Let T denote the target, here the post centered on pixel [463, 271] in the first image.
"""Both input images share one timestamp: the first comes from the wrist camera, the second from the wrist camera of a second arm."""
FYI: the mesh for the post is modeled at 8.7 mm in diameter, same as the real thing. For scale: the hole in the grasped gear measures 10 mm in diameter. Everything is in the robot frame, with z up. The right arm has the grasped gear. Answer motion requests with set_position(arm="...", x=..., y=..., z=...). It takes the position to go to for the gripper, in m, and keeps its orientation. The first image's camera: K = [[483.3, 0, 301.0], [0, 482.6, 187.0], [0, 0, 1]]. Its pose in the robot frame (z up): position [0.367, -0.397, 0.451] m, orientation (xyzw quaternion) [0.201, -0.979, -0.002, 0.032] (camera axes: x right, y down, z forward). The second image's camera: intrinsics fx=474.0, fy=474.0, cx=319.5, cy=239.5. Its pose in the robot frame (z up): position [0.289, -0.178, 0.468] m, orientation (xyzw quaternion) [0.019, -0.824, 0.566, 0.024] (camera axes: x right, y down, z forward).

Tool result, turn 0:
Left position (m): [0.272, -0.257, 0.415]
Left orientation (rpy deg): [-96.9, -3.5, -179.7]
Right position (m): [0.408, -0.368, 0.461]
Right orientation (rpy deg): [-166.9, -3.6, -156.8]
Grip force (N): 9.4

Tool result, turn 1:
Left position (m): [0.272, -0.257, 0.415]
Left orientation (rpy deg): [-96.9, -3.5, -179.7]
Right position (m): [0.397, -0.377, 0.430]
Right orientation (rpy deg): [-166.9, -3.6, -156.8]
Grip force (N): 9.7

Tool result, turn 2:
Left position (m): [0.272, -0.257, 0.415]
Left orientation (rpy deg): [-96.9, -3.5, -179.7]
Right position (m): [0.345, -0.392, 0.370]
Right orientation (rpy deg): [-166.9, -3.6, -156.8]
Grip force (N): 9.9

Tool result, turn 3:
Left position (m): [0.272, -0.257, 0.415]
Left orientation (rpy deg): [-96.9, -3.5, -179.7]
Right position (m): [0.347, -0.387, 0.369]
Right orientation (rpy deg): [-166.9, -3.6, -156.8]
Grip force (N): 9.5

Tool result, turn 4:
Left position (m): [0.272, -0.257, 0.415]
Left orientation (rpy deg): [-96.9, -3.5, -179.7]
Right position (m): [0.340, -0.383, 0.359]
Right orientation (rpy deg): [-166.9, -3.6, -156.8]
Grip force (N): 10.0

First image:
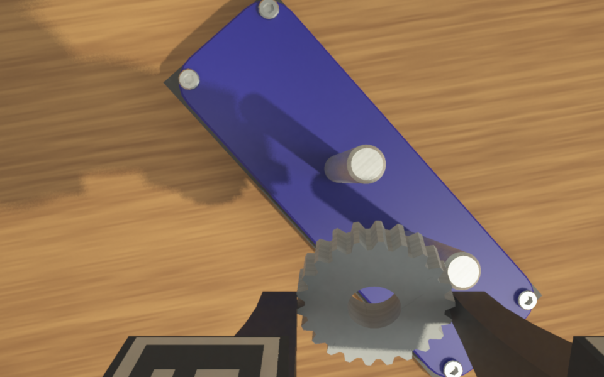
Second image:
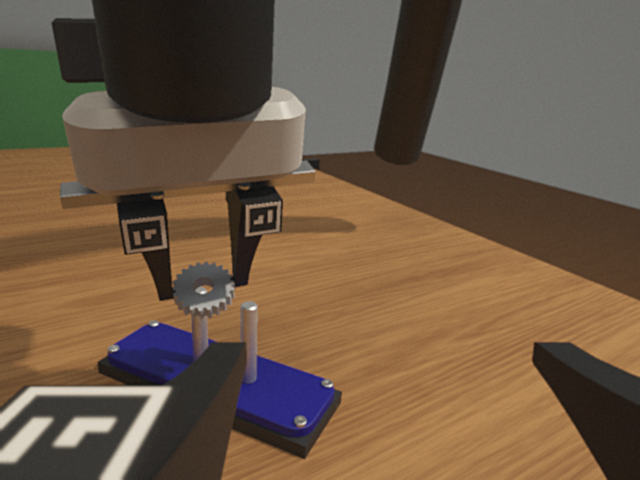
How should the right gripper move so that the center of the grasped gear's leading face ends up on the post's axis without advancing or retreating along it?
set_position(arm="right", x=0.319, y=-0.392, z=0.359)

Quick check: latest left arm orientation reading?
[-96.9, -3.5, -179.7]
